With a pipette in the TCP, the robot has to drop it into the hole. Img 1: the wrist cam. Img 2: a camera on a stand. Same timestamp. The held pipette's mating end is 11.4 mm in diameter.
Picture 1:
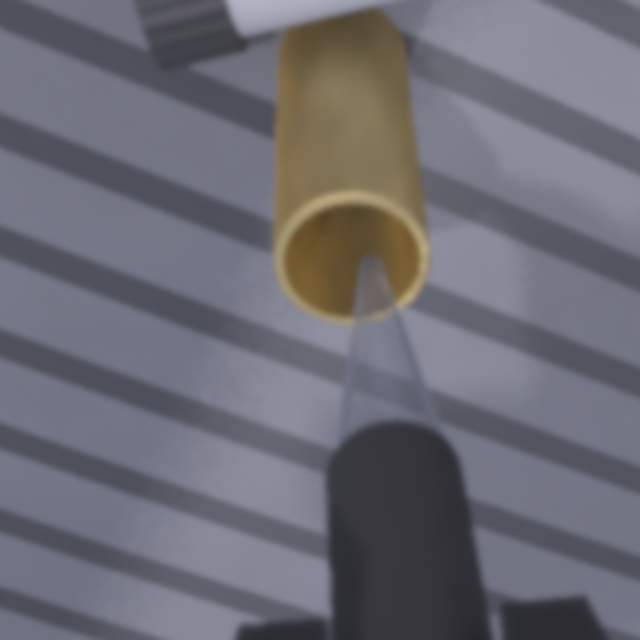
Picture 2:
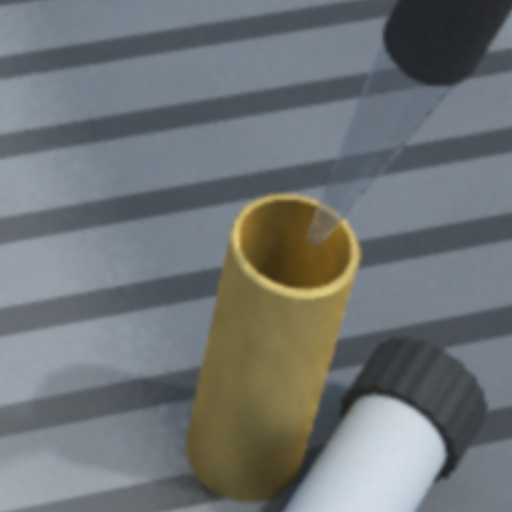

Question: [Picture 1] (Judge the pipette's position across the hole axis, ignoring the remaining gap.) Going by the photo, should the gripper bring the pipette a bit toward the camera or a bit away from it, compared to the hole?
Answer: A bit away from the camera, 4 mm.
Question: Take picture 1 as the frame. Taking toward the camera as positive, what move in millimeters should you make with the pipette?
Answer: -4 mm
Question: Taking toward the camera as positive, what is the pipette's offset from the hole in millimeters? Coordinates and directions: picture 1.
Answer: 4 mm
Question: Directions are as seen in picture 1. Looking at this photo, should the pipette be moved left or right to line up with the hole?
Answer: It should be moved left.
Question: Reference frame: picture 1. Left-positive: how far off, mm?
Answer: -2 mm
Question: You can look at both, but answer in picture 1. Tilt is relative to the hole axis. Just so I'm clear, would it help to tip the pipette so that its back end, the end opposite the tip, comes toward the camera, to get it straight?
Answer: No
